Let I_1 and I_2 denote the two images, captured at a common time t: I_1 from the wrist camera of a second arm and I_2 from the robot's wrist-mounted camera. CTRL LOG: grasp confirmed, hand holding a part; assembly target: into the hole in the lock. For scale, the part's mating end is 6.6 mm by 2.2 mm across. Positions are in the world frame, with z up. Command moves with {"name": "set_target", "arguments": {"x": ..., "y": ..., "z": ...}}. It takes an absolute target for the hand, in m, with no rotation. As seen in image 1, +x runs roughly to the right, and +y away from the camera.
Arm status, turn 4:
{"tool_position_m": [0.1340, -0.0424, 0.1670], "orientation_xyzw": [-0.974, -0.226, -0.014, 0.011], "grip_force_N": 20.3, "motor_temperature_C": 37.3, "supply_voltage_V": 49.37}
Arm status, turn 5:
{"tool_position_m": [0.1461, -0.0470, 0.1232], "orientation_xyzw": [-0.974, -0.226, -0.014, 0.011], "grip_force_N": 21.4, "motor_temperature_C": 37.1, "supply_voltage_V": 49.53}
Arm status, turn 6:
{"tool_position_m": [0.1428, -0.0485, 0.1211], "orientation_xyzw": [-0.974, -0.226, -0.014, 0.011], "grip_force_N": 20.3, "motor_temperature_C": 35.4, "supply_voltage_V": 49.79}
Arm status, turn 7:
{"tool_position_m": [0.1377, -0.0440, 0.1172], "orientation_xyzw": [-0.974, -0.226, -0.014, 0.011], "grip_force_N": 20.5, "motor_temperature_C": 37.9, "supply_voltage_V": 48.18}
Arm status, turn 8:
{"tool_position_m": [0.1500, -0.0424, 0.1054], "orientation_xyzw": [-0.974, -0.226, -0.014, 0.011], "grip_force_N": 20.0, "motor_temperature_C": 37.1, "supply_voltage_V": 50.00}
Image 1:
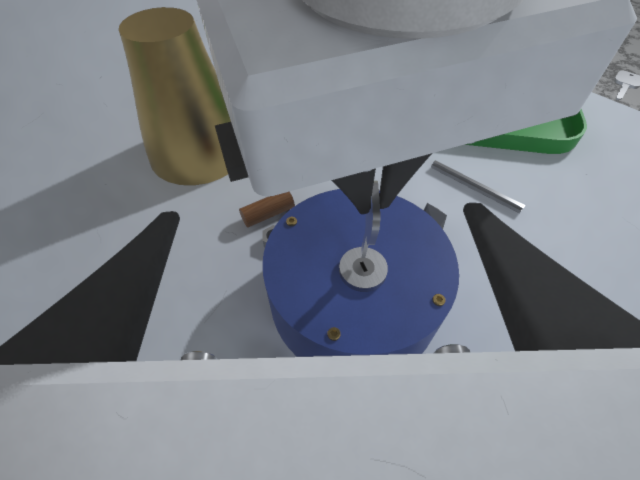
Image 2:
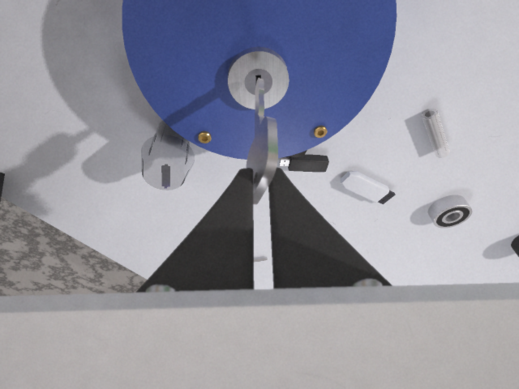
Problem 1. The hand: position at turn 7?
[0.1377, -0.0440, 0.1172]
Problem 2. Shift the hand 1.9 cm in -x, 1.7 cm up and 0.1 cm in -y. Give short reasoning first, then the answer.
Now at [0.1500, -0.0424, 0.1054]
Move by [-0.0190, -0.0010, 0.0170]
x: 0.1500 - 0.0190 = 0.1310
y: -0.0424 - 0.0010 = -0.0434
z: 0.1054 + 0.0170 = 0.1224
So: {"name": "set_target", "arguments": {"x": 0.1310, "y": -0.0434, "z": 0.1224}}
